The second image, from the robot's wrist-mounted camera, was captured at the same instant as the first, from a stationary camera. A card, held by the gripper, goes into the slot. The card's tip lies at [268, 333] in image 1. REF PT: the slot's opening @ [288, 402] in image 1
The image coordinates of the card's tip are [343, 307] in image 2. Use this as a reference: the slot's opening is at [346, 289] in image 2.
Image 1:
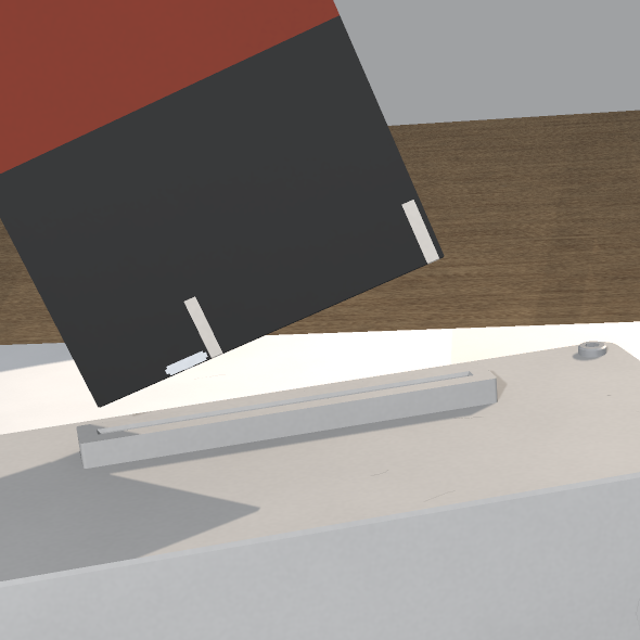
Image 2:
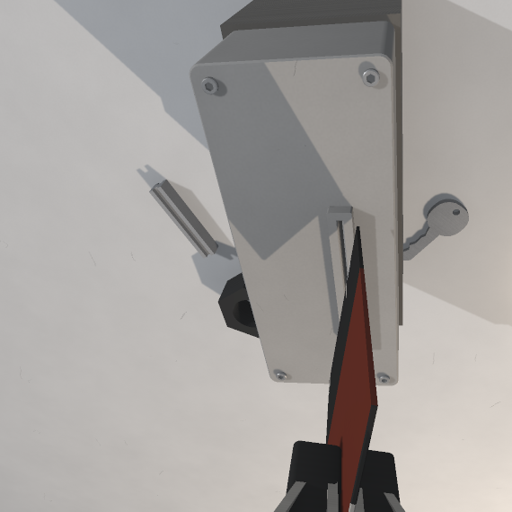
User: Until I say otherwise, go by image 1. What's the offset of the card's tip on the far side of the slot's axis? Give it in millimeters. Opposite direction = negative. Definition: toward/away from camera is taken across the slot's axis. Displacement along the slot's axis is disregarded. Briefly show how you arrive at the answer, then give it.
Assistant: Image 1: tip at [268, 333], slot at [288, 402]
Image 2: tip at [343, 307], slot at [346, 289]
Let g be the gap along the axis, d the offset away from image 1's camera, and s the offset to the right in image 1
s ≈ -1.8 mm
In image 1 it looks 9.9 mm out along the axis: 0.94 g + 0.33 d = 9.9
In image 2 it looks -0.1 mm across the axis (right is positive): 1.0 d + 0.02 s = -0.1
Solving: g = 10.6 mm, d = -0.1 mm
Answer: -0.1
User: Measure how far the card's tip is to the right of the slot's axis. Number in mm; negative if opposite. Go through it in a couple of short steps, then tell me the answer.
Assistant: Tip at [268, 333], slot at [288, 402]
Gap along the axis ≈ 10.6 mm
Pushed straight in, it lands at [276, 403]
Its miss has a component of 12.3 px to the left
Scale that way ≈ 6.94 px/mm
Offset = 12.3 / 6.94 = 1.8 mm
Answer: -1.8
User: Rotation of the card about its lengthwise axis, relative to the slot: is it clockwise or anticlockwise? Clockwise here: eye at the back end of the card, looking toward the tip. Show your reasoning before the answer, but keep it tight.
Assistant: Across its tip, its midline runs from [107, 403] to [435, 260]
Matched to the slot, that would run from [105, 414] to [429, 254]
So it's rolled about 13° clockwise
Answer: clockwise
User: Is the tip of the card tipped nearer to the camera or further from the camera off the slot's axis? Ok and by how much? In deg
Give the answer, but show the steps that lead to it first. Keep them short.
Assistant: If it were straight, the card would be seen about 73° from end-on
It's seen about 78° from end-on
Its back end leans 78 - 73 = 5° further from the camera, so its tip points nearer to the camera
Answer: 5 degrees nearer
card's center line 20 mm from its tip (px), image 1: [207, 205]
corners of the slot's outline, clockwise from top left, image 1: [106, 428], [460, 373], [463, 376], [107, 431]
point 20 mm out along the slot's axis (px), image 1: [274, 267]
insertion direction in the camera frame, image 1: [0.09, 0.94, 0.34]
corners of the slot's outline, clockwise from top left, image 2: [337, 224], [342, 224], [353, 342], [350, 342]
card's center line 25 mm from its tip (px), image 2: [343, 347]
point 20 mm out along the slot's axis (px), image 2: [340, 333]
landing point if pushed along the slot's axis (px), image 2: [346, 285]
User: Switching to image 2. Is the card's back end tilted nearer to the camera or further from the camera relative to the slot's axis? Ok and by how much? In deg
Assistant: 19 degrees nearer
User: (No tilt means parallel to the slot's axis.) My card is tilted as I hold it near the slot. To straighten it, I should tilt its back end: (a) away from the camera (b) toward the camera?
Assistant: a
